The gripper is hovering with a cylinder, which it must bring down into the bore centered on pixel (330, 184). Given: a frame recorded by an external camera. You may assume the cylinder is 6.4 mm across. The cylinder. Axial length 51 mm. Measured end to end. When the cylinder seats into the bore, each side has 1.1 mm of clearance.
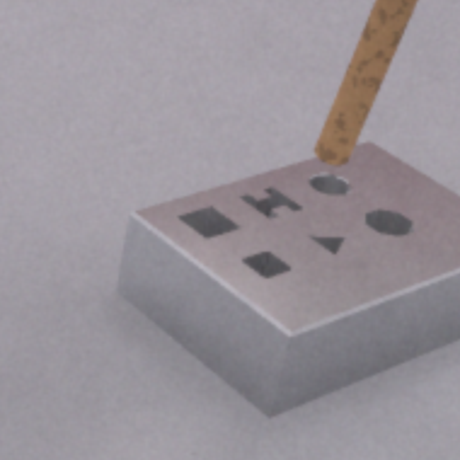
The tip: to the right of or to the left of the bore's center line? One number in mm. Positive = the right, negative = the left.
-1.3

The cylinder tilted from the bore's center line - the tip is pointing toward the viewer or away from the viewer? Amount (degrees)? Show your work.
If it were straight, the cylinder would be seen about 63° from end-on
It's seen about 62° from end-on
Its top leans 63 - 62 = 1° toward the viewer, so its tip points away from the viewer
=> away, 1°

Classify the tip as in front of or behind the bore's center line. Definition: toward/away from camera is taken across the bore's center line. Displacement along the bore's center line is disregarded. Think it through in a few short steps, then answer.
Tip at (330, 156), bore at (330, 184)
Gap along the axis ≈ 27.7 mm
Pushed straight in, it lands at (297, 283)
Its miss has a component of 104.0 px toward the viewer
Scale that way ≈ 2.48 px/mm
Offset = 104.0 / 2.48 = 41.9 mm
=> in front

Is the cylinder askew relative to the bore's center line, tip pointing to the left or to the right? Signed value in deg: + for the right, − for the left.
-8

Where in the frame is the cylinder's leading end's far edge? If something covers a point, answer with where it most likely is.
(332, 148)

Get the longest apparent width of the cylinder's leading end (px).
36 px

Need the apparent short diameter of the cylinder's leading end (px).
17 px

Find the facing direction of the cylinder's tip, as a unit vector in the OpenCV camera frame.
[-0.20, 0.74, 0.64]

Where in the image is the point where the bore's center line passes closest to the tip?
(361, 65)

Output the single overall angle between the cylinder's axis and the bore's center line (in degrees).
8°
